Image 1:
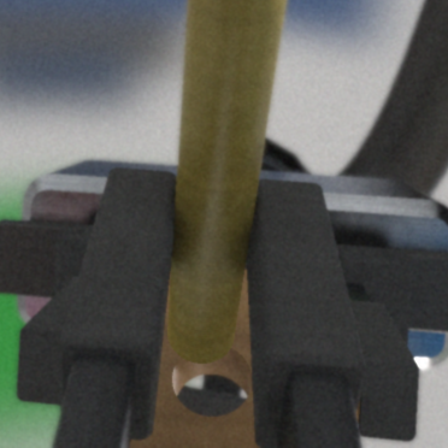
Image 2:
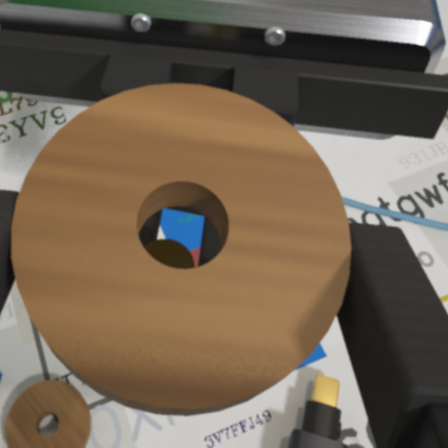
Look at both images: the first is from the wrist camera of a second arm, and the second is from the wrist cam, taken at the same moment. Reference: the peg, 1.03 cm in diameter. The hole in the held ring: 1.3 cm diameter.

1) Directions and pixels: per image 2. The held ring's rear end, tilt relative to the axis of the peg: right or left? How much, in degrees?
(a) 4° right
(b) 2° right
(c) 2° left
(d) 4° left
a
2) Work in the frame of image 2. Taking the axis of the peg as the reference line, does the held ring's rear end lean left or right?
Right
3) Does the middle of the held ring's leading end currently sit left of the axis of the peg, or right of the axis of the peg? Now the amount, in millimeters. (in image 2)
2.6 mm right
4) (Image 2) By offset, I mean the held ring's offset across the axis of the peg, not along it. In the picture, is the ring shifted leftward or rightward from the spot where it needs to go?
It's shifted rightward.
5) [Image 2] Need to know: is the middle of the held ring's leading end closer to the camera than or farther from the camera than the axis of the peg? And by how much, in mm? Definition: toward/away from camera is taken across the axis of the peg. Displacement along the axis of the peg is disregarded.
0.4 mm closer
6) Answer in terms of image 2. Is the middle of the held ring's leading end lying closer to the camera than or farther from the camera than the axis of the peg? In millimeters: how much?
0.4 mm closer
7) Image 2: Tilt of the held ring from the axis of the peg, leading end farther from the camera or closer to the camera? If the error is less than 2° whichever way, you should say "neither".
neither
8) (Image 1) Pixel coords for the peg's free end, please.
[200, 333]
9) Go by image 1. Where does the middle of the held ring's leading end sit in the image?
[212, 378]
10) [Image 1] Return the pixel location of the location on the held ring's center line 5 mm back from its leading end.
[212, 395]
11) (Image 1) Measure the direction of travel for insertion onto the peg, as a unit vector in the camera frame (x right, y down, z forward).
[0.06, -0.81, -0.58]
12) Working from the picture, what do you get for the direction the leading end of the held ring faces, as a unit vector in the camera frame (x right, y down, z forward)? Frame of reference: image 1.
[-0.01, -0.82, -0.57]
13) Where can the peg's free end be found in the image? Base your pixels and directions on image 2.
[164, 267]
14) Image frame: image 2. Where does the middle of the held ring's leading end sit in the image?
[179, 245]
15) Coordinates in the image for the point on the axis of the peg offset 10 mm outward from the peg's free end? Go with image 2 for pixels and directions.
[162, 247]
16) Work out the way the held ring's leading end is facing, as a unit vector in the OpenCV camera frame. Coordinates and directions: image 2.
[-0.05, 0.51, 0.86]
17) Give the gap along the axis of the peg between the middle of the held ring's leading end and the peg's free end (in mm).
11.6
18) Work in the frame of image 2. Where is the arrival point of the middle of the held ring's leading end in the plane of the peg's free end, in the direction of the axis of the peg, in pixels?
[179, 268]
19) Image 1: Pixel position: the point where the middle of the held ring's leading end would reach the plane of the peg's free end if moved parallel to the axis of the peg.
[217, 335]
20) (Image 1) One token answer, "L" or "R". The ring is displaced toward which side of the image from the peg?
R
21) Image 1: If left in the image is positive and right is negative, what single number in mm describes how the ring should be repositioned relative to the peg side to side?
+2.6 mm
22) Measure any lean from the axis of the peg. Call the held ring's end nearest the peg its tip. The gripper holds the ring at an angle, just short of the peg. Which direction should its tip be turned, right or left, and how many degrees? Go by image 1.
Right, 4 degrees
